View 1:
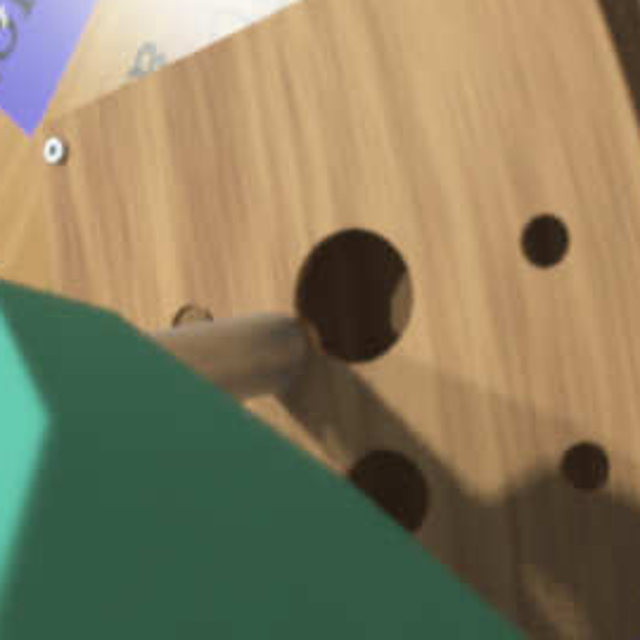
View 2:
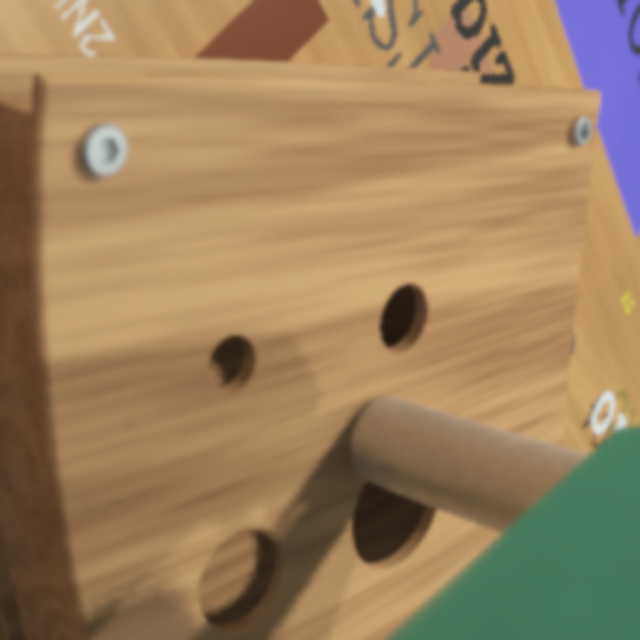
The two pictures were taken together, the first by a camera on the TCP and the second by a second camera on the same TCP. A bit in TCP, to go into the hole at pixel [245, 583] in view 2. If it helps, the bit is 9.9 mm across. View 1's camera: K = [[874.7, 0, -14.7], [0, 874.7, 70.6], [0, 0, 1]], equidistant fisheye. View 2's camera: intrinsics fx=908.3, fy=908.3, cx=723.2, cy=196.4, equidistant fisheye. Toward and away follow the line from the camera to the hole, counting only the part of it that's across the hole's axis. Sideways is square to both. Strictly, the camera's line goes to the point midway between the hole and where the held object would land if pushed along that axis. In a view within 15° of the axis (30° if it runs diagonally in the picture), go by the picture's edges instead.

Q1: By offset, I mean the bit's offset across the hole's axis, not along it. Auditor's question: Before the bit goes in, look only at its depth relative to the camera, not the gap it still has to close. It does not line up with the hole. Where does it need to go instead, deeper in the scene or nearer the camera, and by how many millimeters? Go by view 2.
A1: Nearer the camera, 7.8 mm

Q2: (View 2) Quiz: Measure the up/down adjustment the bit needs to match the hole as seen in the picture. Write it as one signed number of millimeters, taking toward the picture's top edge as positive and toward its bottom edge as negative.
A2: -21.1 mm

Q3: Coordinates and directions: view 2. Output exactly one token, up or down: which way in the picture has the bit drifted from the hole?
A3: up

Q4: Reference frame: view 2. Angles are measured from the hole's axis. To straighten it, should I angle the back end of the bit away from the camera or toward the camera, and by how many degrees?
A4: Away from the camera, 6 degrees

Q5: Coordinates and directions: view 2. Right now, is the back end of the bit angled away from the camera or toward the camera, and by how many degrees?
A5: Toward the camera, 6 degrees

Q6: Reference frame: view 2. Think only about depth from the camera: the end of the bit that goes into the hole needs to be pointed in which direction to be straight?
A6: Toward the camera

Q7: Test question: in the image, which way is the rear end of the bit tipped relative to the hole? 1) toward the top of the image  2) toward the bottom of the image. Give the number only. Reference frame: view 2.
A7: 1
